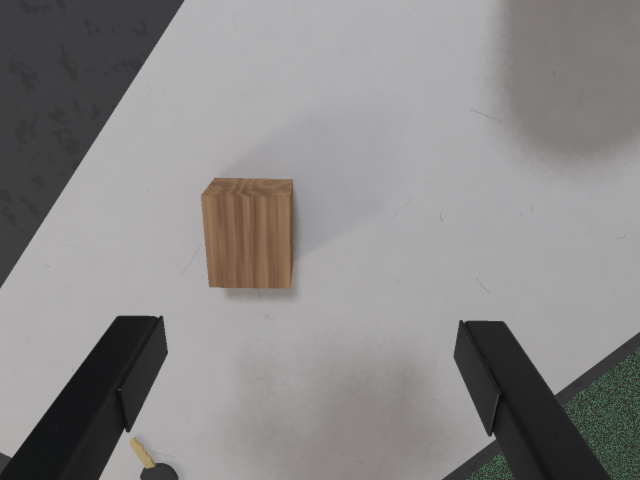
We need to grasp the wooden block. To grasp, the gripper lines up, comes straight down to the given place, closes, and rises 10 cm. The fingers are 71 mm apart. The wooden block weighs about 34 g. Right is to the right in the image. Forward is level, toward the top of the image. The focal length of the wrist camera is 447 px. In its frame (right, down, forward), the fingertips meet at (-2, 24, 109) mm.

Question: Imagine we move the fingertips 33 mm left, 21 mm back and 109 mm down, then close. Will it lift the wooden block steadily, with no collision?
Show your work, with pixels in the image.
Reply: Open fingertips: (174, 238) and (320, 240)
Their height above the table: 23 mm
Way in: clear.
The fingers overlap it by 7 mm from their tips.
Width at the pads: 39 mm
Once gripped, the pads press on it head-on.
Weight: about 34 g
Center of mass: (251, 232), 1 mm horizontally from the middle of where it's gripped
The pads can hold that.
Answer: Yes.

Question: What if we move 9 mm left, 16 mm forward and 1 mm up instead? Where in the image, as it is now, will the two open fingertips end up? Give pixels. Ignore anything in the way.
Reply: (115, 276) and (426, 281)

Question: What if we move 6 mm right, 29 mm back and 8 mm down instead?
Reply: (210, 402) and (456, 405)

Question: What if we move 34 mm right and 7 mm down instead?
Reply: (306, 317) and (578, 321)

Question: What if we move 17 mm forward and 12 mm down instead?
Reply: (170, 250) and (451, 255)
